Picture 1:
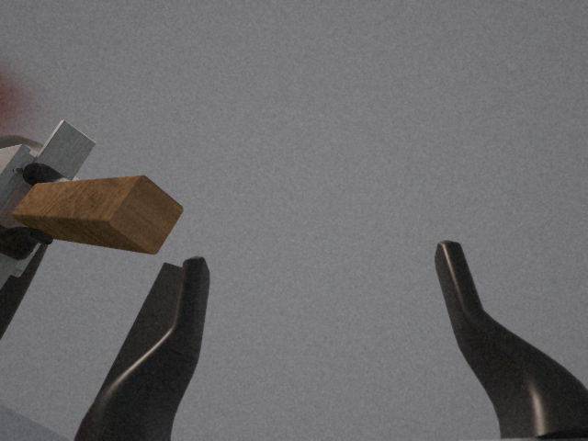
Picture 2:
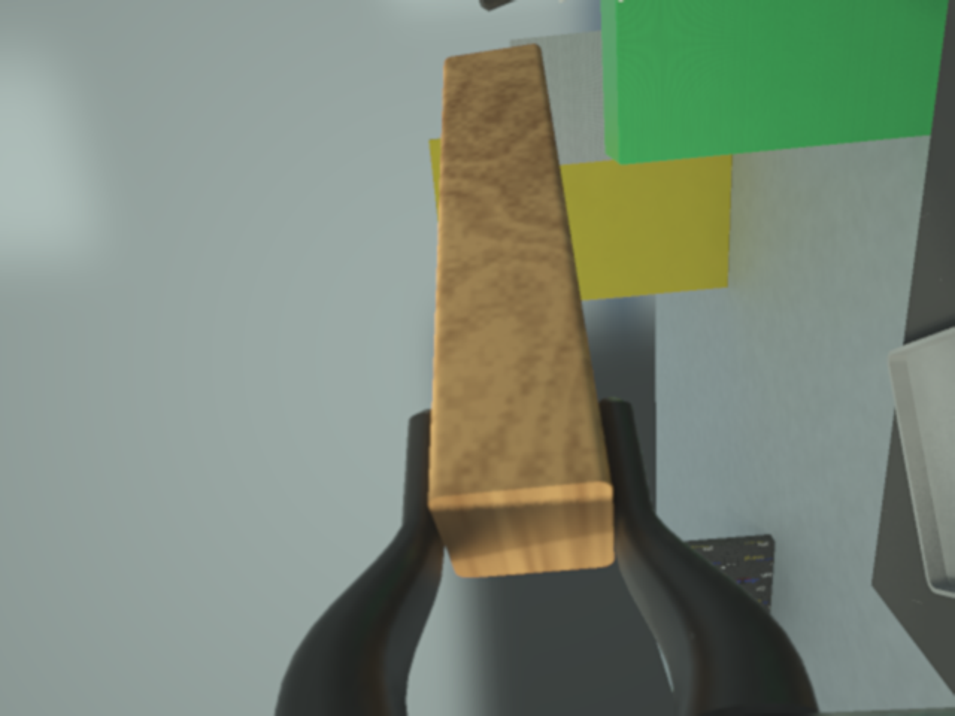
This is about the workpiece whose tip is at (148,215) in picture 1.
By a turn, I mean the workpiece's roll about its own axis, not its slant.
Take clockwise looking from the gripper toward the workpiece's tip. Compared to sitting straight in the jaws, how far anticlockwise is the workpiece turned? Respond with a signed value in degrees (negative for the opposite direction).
4
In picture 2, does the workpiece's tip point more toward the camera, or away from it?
away
